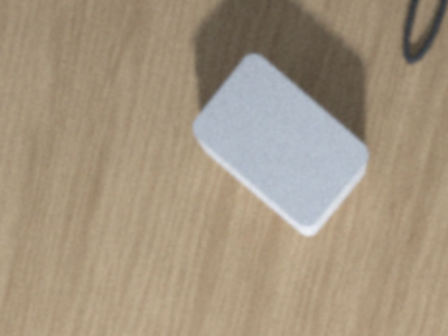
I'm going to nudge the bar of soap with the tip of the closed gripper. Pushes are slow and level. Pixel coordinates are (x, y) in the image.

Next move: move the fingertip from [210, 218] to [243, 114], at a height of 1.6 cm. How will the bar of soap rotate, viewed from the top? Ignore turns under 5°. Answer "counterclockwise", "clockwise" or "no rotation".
clockwise
